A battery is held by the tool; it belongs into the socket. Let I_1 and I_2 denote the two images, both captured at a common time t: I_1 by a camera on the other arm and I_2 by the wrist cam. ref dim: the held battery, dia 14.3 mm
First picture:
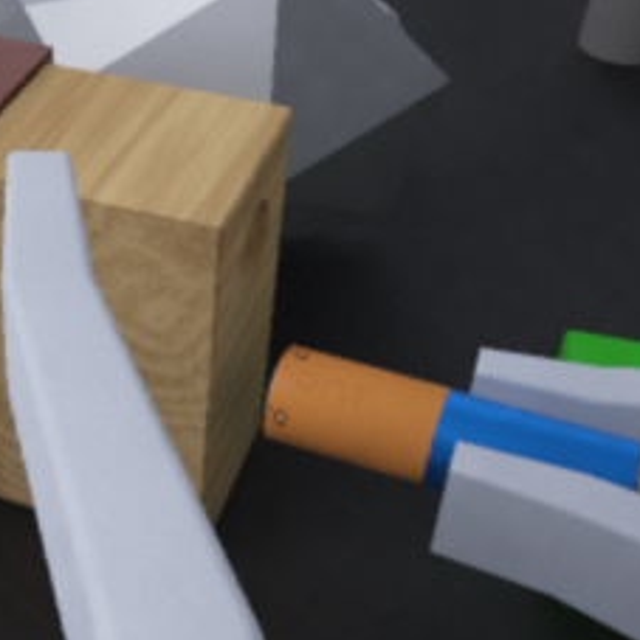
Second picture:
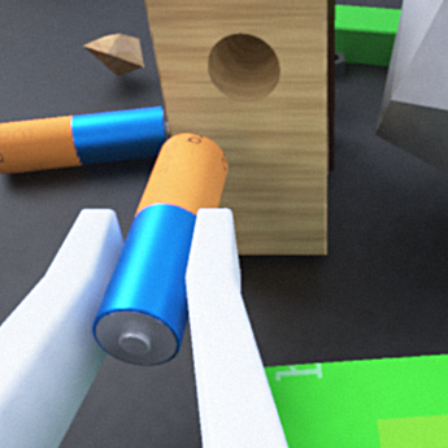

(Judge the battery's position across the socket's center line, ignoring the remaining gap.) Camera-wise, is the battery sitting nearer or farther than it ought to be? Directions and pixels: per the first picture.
farther

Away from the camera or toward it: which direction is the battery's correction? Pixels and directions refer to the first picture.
Toward the camera.

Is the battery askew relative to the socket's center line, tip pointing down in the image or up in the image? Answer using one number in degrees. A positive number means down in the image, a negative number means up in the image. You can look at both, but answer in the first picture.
-1.5

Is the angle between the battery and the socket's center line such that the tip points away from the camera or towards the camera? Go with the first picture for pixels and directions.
away

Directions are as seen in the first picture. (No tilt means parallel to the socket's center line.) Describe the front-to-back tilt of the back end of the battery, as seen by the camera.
Leaning toward the camera

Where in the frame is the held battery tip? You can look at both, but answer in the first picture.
(278, 391)

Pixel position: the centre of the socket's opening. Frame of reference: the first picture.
(253, 247)

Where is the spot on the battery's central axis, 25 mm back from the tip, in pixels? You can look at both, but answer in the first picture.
(446, 439)

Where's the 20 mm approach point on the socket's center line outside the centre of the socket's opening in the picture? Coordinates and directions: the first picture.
(387, 277)

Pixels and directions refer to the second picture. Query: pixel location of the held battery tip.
(194, 162)

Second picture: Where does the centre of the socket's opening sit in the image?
(244, 68)

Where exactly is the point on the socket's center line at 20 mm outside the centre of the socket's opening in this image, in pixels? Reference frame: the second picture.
(234, 121)

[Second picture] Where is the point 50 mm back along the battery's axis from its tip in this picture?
(136, 339)

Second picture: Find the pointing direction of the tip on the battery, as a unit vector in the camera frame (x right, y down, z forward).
[0.06, -0.72, 0.69]

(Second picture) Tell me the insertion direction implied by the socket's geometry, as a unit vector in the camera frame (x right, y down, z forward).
[0.01, -0.72, 0.69]

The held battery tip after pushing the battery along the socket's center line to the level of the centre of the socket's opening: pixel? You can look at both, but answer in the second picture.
(199, 139)

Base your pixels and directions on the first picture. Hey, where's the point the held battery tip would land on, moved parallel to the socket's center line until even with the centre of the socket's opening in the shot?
(224, 377)
